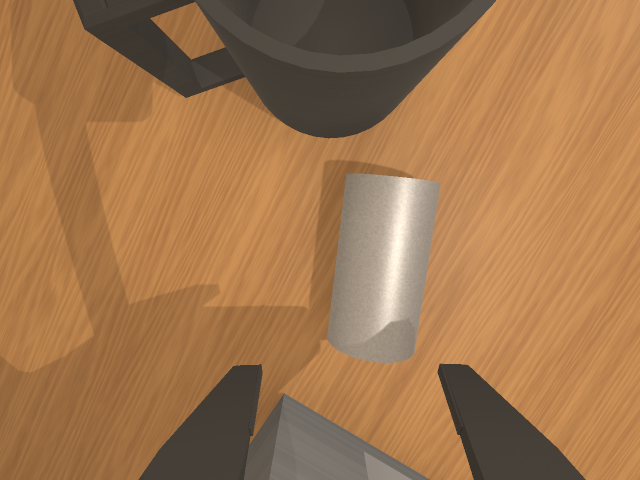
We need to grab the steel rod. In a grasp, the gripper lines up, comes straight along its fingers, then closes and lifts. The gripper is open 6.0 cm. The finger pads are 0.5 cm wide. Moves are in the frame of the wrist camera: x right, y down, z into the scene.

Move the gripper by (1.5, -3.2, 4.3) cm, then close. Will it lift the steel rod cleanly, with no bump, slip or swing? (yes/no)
yes

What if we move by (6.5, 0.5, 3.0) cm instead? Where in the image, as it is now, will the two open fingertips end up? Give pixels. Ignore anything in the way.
(426, 355) and (568, 354)

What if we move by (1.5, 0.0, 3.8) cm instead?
(310, 337) and (444, 337)
